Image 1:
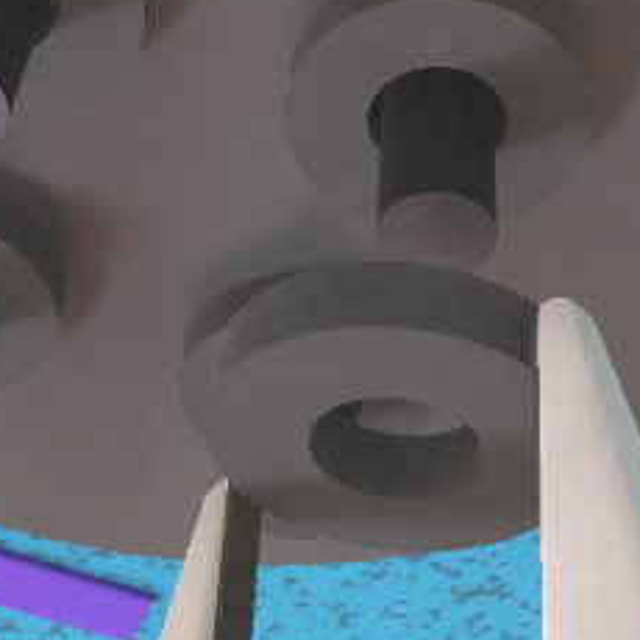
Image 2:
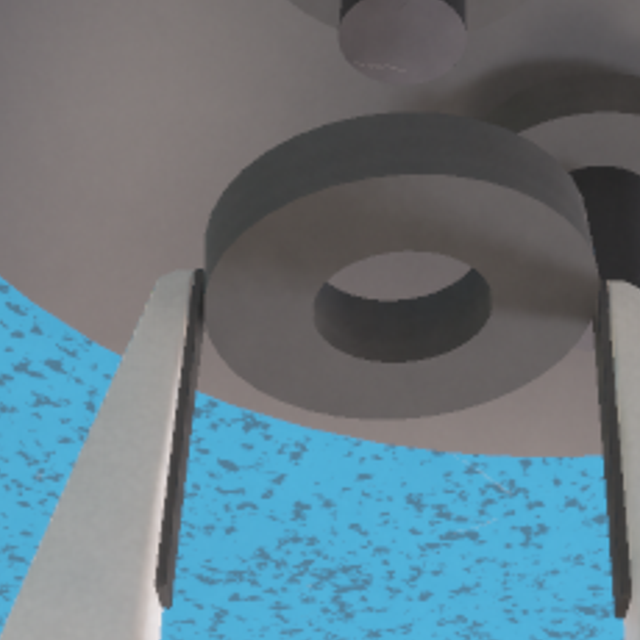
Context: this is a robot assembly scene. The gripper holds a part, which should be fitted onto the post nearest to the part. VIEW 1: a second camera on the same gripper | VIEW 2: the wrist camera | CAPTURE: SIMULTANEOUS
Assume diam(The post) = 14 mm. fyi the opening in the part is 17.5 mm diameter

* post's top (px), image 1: [436, 237]
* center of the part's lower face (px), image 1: [403, 385]
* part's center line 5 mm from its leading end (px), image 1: [399, 425]
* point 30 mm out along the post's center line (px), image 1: [435, 442]
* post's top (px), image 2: [402, 38]
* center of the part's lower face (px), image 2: [396, 246]
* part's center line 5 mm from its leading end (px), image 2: [400, 284]
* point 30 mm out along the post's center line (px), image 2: [395, 247]
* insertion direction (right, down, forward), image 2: [-0.01, -0.74, 0.67]
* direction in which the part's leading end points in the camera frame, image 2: [-0.10, -0.74, 0.66]
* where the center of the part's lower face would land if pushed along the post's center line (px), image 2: [401, 71]
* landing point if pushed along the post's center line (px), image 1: [408, 213]
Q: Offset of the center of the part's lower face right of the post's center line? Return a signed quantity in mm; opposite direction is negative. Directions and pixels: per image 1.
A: -3
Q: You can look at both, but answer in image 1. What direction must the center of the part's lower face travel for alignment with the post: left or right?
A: right
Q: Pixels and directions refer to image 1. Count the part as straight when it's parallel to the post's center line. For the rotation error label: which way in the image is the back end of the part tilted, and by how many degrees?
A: Left, 4°
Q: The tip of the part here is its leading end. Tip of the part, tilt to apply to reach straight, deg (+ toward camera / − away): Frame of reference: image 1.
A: -4°
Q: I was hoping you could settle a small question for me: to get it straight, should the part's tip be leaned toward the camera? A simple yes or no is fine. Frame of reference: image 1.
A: No
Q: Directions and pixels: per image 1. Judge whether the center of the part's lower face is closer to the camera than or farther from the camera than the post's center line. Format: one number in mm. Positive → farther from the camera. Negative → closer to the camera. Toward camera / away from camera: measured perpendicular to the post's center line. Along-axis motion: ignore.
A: -4
